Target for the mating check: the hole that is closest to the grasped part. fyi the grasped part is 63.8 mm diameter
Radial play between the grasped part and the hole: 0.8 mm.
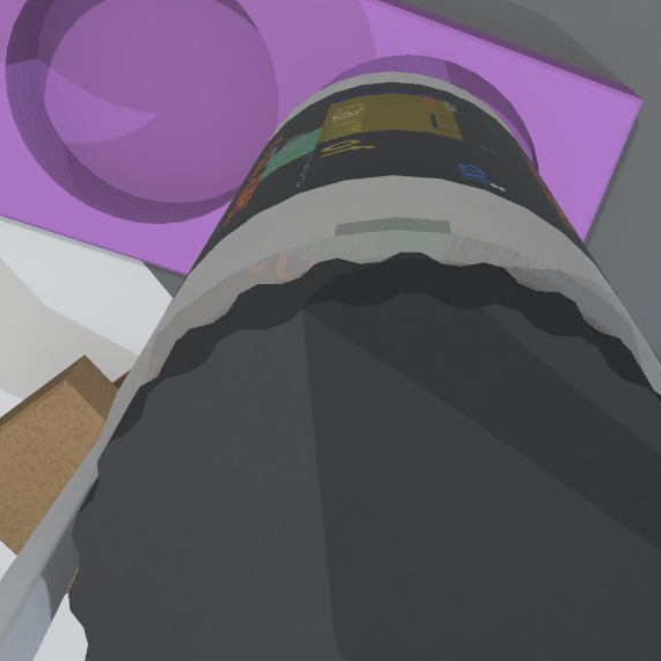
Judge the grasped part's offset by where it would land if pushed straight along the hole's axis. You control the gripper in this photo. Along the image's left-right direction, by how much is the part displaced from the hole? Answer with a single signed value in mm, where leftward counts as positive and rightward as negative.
+3 mm

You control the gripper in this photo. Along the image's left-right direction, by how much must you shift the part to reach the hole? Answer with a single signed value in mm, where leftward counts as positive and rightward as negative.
-3 mm

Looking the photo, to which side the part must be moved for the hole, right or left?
Right

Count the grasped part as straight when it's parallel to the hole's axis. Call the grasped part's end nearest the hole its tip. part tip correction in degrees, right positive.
3

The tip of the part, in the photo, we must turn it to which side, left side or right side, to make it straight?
right

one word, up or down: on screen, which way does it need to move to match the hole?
down

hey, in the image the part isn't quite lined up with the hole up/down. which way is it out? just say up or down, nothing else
up

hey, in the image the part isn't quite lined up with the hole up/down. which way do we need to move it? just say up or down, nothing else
down
